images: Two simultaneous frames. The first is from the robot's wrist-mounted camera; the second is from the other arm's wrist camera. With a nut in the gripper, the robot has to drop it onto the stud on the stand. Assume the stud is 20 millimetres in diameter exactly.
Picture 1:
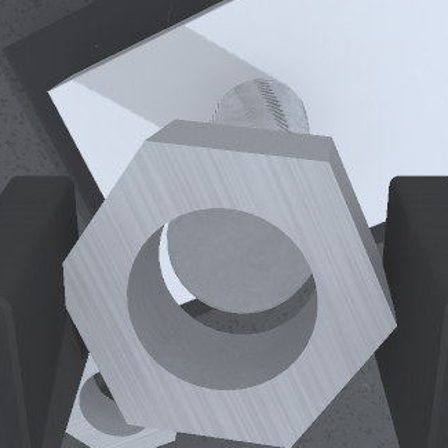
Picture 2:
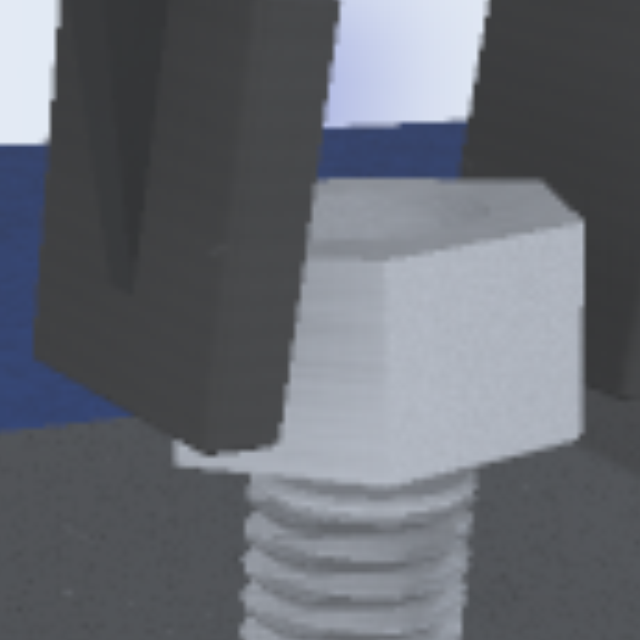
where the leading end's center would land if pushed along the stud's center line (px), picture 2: (363, 464)
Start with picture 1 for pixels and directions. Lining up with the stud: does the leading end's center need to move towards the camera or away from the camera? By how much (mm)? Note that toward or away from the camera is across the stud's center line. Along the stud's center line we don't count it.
towards, 0.2 mm
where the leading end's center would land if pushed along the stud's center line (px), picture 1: (241, 247)
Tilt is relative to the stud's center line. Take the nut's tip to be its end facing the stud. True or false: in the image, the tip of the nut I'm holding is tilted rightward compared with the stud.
True
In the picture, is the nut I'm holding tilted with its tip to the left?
No
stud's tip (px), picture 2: (362, 464)
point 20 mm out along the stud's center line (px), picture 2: (379, 223)
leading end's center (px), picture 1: (239, 257)
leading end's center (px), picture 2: (366, 422)
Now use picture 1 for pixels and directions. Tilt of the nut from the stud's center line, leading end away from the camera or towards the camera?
away
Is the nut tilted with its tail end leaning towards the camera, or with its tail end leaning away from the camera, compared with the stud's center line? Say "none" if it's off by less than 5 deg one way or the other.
none
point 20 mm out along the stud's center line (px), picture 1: (230, 309)
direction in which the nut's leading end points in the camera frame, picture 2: [0.06, 0.90, 0.43]
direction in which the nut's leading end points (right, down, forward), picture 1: [0.13, -0.34, 0.93]
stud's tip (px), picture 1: (241, 246)
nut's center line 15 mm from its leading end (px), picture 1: (223, 296)
